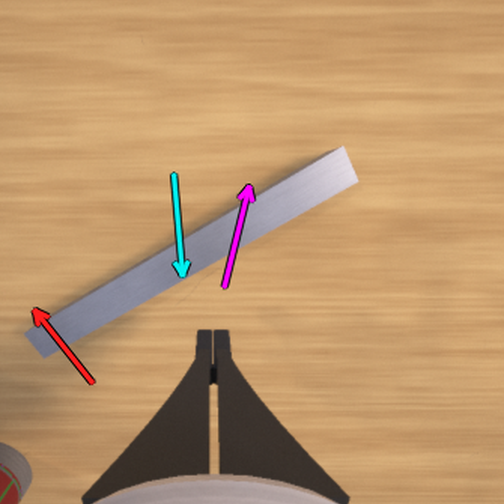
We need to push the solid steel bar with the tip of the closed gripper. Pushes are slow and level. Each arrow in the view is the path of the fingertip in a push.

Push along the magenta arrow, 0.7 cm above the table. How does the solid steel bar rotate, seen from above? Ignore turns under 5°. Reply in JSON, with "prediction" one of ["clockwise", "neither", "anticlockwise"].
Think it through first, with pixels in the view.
The push goes from [224, 286] to [249, 187].
In the view, it goes mostly up.
The center of mass is at [180, 258].
The push's line passes right of the center of mass.
Pushing up, right of the center of mass, turns it counterclockwise.
Answer: {"prediction": "anticlockwise"}
